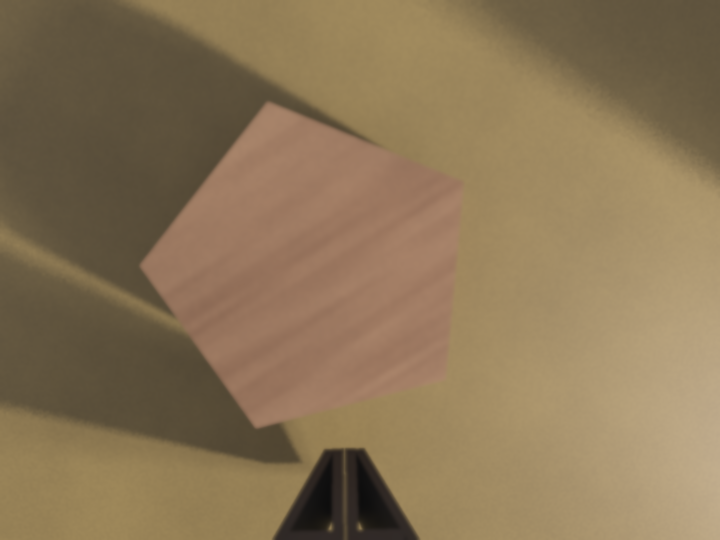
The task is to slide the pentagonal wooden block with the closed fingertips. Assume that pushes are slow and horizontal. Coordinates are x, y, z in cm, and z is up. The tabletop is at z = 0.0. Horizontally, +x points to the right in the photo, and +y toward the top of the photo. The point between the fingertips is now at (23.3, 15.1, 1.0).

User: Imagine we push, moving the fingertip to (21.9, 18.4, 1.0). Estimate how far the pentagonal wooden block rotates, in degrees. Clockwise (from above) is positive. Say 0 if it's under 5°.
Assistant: 26

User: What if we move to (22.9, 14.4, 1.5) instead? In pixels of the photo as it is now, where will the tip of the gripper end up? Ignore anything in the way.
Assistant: (325, 527)

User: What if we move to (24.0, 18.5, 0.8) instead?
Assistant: (379, 312)

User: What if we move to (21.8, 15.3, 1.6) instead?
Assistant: (266, 489)

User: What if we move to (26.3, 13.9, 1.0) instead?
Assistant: (491, 533)
